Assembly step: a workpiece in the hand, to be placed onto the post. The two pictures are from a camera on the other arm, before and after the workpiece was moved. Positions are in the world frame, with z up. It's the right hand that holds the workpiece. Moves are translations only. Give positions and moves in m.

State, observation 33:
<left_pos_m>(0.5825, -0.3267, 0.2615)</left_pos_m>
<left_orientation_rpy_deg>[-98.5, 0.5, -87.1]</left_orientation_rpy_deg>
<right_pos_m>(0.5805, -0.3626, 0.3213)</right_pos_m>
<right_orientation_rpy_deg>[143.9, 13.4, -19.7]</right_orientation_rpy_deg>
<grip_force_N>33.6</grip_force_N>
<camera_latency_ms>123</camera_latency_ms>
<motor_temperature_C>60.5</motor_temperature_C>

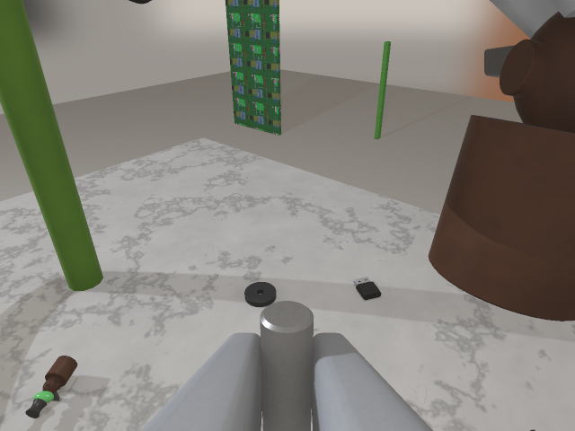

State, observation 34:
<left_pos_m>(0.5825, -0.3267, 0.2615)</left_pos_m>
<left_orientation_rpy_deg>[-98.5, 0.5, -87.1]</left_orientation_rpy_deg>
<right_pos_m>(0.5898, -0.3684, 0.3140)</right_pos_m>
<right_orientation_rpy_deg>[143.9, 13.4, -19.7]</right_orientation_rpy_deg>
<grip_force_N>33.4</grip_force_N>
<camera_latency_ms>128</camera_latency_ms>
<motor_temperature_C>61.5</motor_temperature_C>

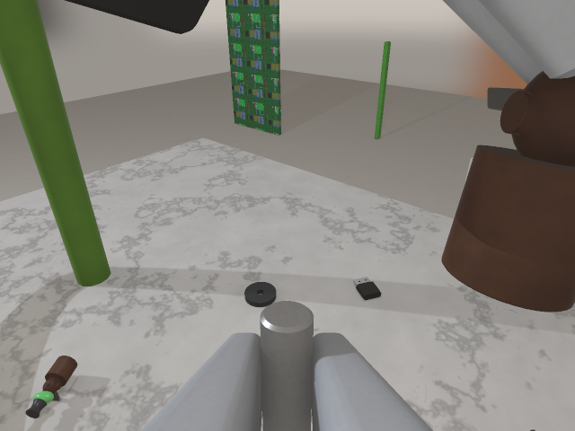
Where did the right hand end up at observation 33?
(0.5805, -0.3626, 0.3213)
